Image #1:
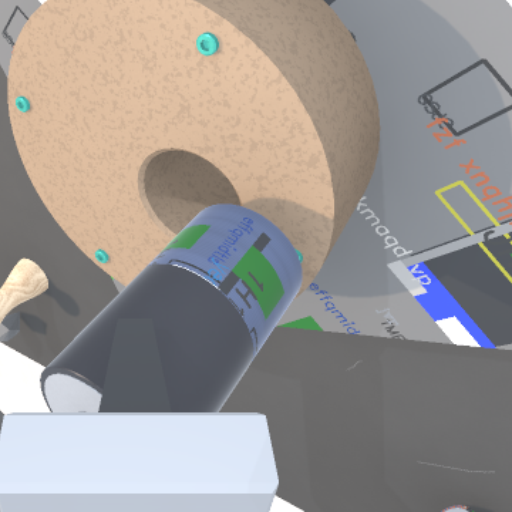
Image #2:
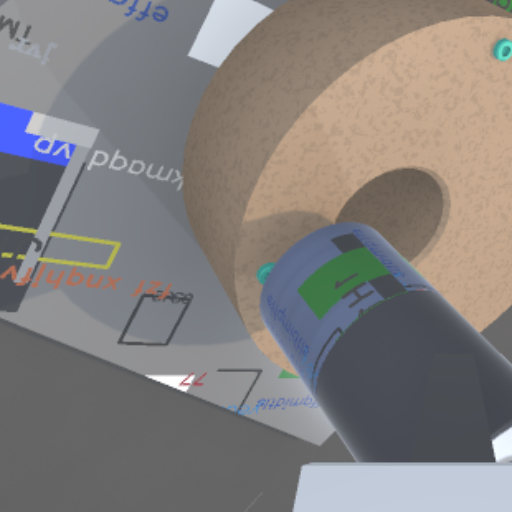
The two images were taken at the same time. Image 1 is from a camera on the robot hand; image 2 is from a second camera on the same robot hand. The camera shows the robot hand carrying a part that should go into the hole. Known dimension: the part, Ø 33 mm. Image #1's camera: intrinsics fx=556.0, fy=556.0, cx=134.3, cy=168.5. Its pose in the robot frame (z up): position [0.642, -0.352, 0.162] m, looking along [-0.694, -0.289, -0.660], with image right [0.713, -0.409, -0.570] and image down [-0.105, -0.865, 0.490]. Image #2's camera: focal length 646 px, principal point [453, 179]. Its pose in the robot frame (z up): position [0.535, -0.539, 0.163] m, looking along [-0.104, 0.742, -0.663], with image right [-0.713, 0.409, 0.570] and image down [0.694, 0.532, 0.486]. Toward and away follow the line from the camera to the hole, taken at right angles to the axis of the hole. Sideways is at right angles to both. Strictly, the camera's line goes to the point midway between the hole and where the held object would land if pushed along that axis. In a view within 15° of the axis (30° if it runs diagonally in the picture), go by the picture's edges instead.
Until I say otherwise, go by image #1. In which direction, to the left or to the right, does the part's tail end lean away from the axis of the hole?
left
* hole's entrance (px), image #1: [188, 202]
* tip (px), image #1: [244, 255]
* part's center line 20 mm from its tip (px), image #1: [205, 302]
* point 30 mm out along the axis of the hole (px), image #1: [130, 263]
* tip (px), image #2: [327, 282]
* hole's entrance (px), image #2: [392, 228]
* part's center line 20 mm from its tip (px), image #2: [371, 336]
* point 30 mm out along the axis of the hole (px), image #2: [458, 298]
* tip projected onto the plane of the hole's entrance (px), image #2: [310, 259]
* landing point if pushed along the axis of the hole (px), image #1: [258, 235]
